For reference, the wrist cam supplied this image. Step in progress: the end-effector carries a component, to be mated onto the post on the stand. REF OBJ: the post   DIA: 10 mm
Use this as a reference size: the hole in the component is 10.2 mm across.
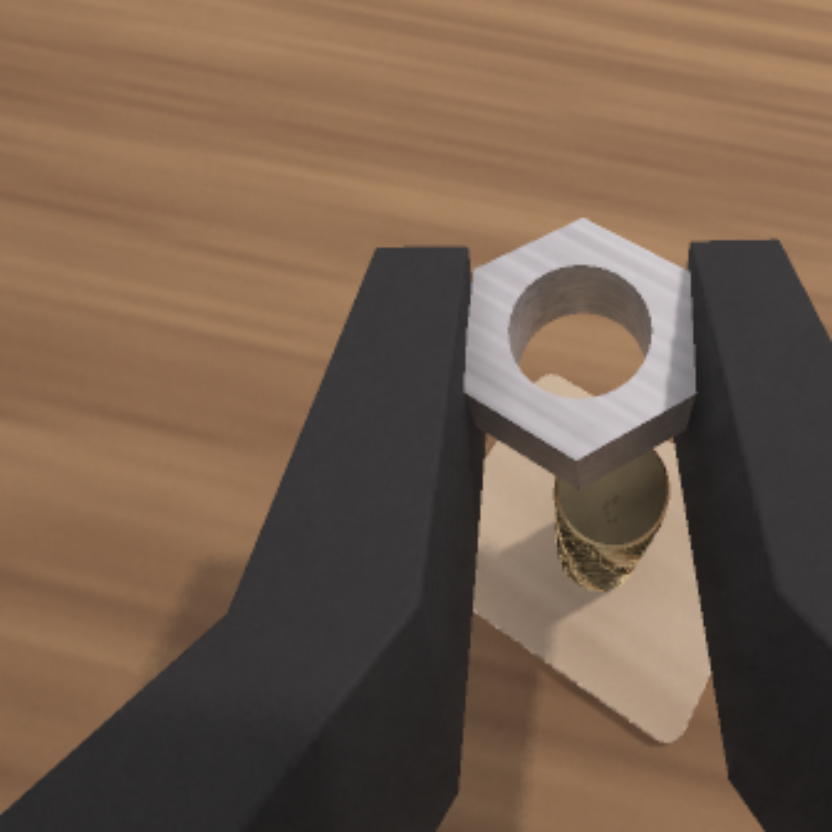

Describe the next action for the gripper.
Tilt the component's top 2° right, pivoting on its bottom. Shift the component 0.003 m right and 0.007 m toward the bottom of the picture. Then guide it straight on.
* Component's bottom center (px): [582, 372]
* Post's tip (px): [612, 486]
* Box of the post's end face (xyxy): [555, 429, 669, 548]
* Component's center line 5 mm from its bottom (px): [581, 347]
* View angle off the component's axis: 21°
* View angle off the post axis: 12°

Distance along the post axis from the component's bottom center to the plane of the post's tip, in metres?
Hard to tell when looking along the axis: about 0.004 to 0.015 m. A look from the side would help.
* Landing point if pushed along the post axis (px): [581, 399]
